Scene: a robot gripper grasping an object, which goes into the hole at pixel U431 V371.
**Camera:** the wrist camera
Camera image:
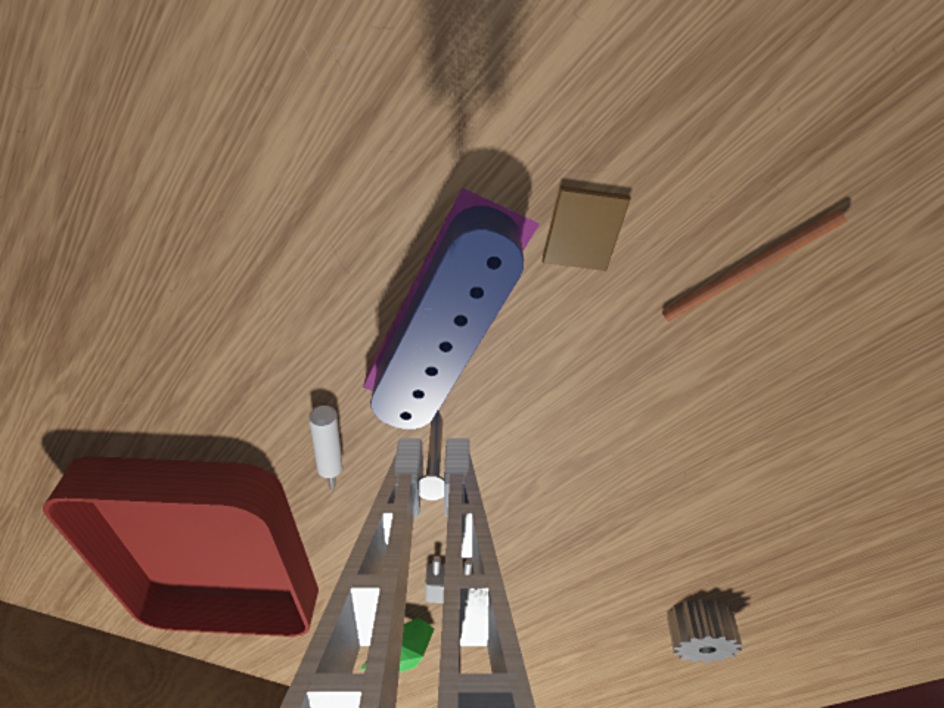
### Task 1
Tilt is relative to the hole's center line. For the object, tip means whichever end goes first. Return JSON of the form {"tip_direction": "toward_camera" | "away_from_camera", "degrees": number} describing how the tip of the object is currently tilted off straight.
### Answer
{"tip_direction": "away_from_camera", "degrees": 6}
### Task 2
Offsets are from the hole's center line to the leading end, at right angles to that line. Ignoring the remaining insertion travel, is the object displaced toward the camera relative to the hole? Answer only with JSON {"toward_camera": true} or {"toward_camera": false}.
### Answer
{"toward_camera": true}
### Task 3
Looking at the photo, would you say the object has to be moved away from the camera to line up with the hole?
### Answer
Yes
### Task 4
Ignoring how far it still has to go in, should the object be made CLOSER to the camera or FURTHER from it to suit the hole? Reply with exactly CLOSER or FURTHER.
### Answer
FURTHER
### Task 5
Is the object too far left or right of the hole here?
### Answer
right
